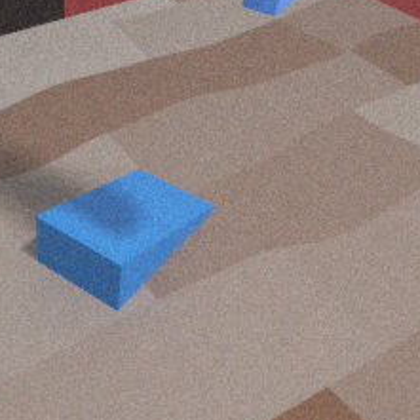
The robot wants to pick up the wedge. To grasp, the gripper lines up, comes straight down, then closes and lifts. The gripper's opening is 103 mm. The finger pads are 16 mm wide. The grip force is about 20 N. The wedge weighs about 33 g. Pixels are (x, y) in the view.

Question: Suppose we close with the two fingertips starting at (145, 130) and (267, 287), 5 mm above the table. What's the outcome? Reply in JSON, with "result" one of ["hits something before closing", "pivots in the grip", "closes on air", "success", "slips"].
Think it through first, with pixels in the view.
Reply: Way in: clear.
The fingers overlap it by 3 mm from their tips.
They meet a corner or a slope.
That's too steep for friction to hold.
Answer: {"result": "slips"}
